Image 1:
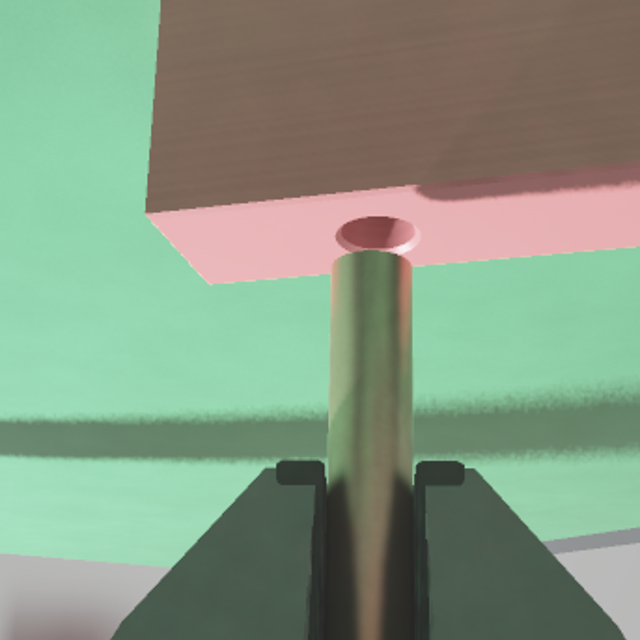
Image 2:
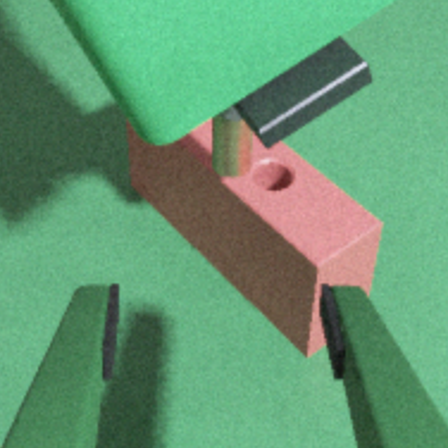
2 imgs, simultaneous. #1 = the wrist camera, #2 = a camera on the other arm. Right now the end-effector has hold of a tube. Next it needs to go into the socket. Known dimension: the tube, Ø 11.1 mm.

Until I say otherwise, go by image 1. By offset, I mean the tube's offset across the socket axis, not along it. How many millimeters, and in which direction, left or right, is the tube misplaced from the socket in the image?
0.9 mm, left

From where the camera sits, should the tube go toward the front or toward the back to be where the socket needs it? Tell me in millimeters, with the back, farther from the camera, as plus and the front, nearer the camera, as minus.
+14.4 mm

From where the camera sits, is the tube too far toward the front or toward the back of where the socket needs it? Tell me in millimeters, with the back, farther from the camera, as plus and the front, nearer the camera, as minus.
-14.4 mm

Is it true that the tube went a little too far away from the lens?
No
